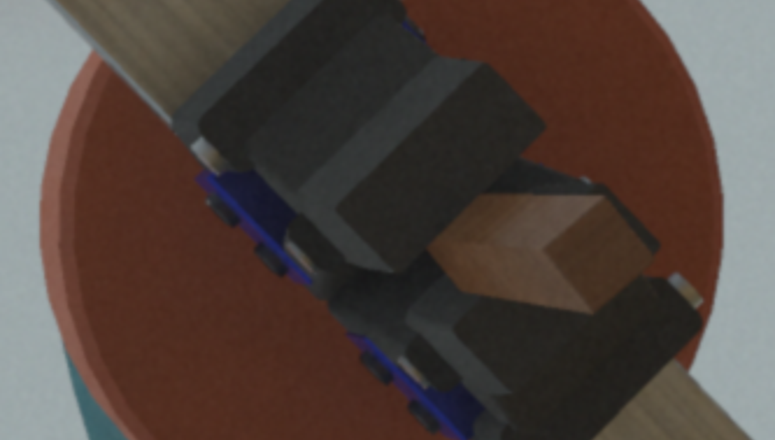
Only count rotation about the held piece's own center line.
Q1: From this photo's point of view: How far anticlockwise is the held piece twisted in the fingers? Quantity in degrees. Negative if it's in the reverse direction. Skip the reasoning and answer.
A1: -5
